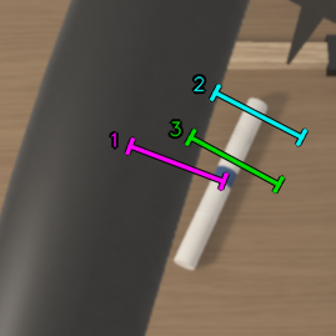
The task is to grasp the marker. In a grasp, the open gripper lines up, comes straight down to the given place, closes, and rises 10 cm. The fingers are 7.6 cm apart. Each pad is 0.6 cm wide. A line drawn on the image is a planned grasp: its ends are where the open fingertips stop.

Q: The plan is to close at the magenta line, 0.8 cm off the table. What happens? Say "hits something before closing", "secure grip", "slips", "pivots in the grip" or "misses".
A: hits something before closing
